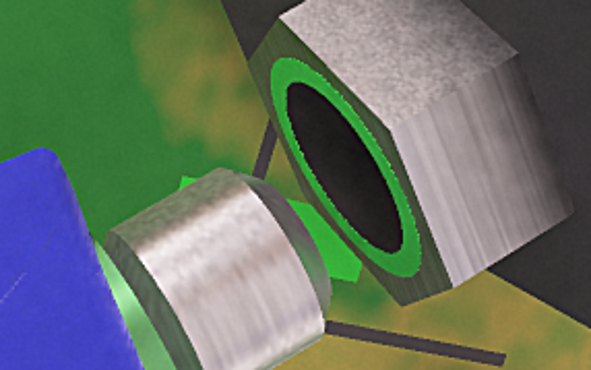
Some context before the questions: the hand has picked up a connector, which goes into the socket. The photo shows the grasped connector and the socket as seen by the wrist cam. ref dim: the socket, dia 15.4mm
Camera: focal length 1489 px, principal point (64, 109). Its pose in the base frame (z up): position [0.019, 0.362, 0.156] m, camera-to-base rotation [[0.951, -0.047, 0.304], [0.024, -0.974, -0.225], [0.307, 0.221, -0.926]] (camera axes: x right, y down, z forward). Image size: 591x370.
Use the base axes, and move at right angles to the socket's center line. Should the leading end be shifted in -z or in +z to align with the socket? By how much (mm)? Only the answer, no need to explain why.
3.2 mm -z
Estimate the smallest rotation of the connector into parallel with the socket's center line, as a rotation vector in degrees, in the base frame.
[0, 0, 1]
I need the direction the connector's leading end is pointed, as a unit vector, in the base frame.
[0.90, 0.44, 0.00]
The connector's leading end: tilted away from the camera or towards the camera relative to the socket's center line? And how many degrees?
1 degree away
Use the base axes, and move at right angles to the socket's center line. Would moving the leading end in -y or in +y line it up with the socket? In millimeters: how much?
1.1 mm +y
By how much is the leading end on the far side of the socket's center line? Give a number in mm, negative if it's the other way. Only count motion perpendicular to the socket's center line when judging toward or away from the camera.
-2.2
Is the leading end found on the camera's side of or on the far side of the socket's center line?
Camera's side
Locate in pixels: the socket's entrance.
(342, 167)
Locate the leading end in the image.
(291, 239)
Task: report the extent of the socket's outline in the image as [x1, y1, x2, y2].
[285, 81, 403, 253]
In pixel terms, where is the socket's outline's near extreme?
(369, 150)
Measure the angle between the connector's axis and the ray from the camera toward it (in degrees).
75
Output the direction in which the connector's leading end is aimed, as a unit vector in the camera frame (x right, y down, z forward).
[0.86, -0.48, 0.18]
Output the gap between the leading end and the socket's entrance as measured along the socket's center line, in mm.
7.1
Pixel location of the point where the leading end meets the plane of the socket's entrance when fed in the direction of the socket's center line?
(368, 192)
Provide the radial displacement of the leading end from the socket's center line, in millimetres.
3.4
